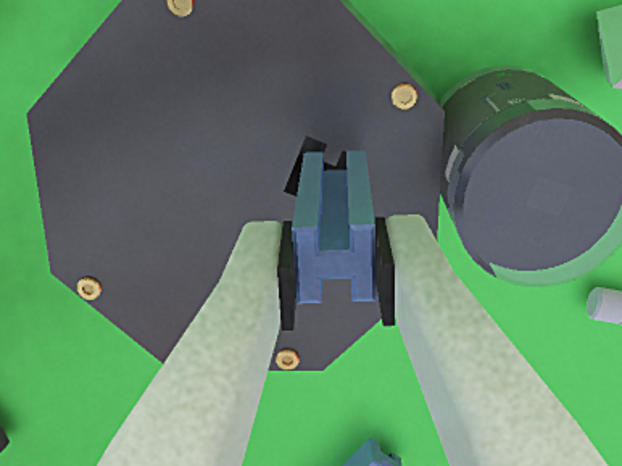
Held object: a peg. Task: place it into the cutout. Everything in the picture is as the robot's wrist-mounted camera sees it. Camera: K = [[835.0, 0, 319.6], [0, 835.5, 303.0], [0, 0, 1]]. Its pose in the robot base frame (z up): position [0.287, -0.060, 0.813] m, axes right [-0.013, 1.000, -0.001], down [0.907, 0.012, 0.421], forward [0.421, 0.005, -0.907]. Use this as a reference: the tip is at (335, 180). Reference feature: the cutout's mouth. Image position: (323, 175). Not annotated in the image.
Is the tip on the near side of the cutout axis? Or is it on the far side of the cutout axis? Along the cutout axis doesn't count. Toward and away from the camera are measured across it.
Near side
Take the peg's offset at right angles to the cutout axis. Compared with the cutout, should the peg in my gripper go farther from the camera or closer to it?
It should go farther from the camera.
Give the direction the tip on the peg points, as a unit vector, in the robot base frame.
[0.03, 0.02, -1.00]
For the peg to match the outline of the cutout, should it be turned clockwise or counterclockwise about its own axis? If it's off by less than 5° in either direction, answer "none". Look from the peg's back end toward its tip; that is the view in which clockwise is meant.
Clockwise
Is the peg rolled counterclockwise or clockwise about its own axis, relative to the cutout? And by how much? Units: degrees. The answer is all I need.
Counterclockwise, 25°
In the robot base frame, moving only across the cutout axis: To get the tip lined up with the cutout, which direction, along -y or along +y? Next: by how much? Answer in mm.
-y, 3 mm
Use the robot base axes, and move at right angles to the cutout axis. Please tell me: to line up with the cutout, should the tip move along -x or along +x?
+x
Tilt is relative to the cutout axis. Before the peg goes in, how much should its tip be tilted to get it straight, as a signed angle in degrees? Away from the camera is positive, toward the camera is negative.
-2°
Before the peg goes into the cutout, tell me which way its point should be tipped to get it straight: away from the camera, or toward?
Toward
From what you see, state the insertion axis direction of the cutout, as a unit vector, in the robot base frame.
[0.00, 0.00, -1.00]
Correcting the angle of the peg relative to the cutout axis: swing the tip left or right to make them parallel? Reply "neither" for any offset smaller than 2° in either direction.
neither
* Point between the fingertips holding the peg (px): (334, 246)
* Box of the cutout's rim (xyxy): [284, 138, 362, 211]
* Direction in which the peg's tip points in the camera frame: [0.02, -0.39, 0.92]
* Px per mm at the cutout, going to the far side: 3.6
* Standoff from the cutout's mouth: 15 mm
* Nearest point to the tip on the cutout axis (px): (323, 191)
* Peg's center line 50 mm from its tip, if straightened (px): (340, 253)
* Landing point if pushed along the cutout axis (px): (334, 164)
